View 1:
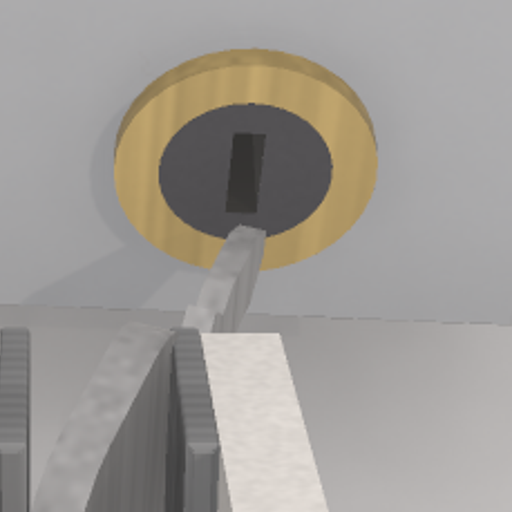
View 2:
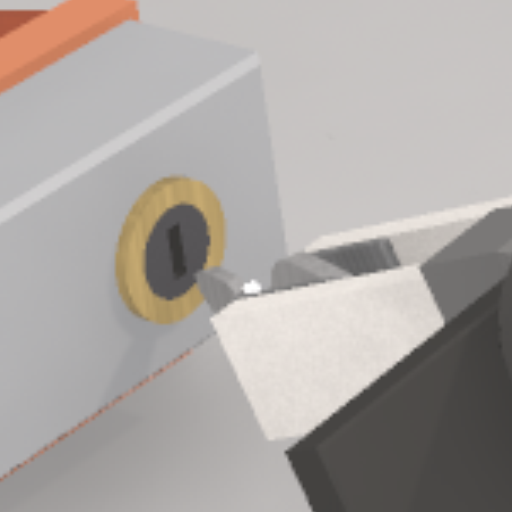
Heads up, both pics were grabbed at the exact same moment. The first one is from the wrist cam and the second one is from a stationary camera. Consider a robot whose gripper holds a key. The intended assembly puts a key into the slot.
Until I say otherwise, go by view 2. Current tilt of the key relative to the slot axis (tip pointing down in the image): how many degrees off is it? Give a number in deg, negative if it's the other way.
-6
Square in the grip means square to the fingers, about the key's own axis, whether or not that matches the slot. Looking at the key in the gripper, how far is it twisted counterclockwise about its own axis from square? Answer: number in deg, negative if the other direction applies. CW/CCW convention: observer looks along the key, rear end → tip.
-1
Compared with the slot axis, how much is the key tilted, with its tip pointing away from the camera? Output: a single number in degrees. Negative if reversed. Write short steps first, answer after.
If it were straight, the key would be seen about 51° from end-on
It's seen about 33° from end-on
Its rear end leans 51 - 33 = 18° closer to the camera, so its tip points farther from the camera
Answer: 18
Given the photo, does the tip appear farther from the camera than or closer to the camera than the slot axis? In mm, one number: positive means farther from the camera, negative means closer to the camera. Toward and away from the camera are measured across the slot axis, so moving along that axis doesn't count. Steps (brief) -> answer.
View 2: tip at (203,278), slot at (176,251)
View 1: tip at (251,239), slot at (245,173)
Let g be the gap along the axis, d the offset away from view 2's camera, and s the offset downward in view 2
s ≈ 2.5 mm
In view 2 it looks 4.5 mm out along the axis: 0.77 g + 0.64 d = 4.5
In view 1 it looks 0.3 mm across the axis (right is positive): 0.73 d - 0.69 s = 0.3
Solving: g = 3.5 mm, d = 2.8 mm
Answer: 2.8
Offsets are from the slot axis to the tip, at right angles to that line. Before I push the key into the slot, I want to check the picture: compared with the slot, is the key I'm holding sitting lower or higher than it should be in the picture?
lower
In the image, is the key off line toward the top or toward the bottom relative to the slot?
Toward the bottom
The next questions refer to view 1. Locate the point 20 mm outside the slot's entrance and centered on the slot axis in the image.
(252,350)
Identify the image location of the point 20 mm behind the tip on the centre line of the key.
(175,390)
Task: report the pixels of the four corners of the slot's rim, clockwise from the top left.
(233,132), (266,133), (256,213), (225,212)
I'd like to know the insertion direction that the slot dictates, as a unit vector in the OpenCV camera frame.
[0.04, -0.73, 0.68]
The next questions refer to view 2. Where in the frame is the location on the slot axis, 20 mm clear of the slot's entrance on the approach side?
(285,283)
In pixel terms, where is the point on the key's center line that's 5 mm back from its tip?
(220,287)
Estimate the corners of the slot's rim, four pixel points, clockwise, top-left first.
(166,230), (178,222), (186,273), (174,280)
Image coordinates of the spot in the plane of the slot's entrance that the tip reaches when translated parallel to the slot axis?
(183,272)
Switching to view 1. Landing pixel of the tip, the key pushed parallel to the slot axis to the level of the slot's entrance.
(250,209)
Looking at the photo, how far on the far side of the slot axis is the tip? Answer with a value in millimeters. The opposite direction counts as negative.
3.7
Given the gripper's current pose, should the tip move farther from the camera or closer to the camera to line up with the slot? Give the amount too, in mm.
3.7 mm closer
